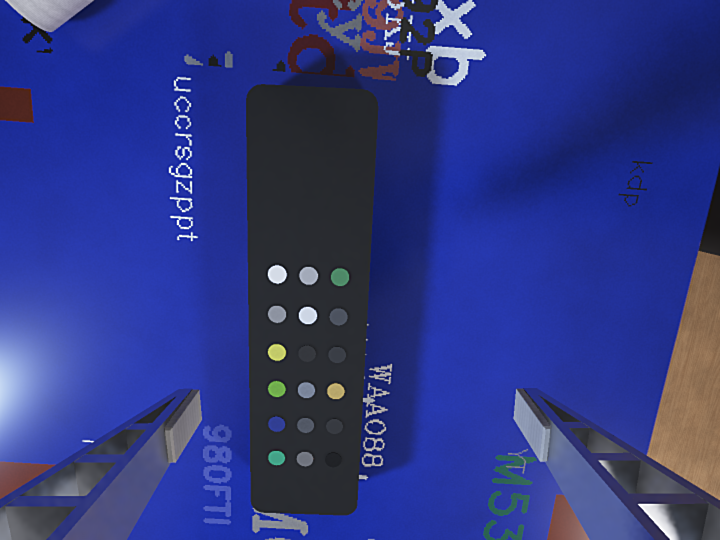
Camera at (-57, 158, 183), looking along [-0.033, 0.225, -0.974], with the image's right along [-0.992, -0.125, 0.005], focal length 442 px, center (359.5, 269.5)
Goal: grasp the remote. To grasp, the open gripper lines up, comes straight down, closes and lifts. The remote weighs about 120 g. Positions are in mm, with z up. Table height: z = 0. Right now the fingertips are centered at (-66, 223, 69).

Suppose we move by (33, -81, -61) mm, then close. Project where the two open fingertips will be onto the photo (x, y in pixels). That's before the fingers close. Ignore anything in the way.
(179, 115) and (416, 115)

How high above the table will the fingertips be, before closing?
8 mm

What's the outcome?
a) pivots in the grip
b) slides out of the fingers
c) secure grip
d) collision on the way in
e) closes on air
c

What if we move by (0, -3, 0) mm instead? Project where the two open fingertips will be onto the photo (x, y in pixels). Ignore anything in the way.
(201, 395) and (516, 394)

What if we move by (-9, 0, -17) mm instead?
(247, 380) and (524, 379)
